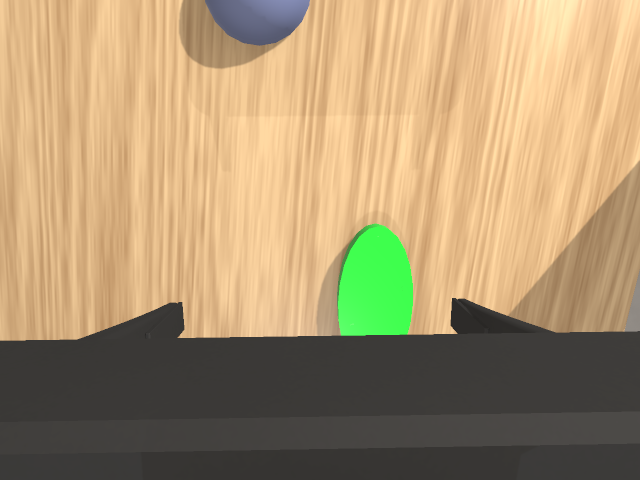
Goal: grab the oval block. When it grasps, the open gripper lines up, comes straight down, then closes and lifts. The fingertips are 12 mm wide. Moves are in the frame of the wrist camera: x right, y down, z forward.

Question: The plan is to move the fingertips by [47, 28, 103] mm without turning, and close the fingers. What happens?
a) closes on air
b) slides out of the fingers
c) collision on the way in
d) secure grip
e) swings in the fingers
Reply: d

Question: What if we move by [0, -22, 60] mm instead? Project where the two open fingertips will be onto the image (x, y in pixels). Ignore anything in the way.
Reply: [222, 255] and [413, 252]
